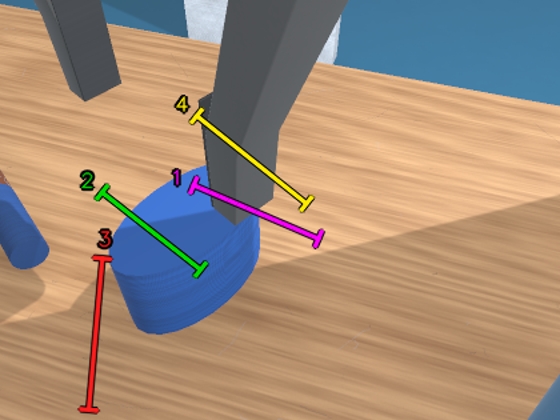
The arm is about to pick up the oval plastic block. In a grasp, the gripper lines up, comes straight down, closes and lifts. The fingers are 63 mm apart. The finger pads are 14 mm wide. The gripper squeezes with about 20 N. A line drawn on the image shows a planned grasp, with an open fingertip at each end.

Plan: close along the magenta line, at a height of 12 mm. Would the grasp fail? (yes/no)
yes
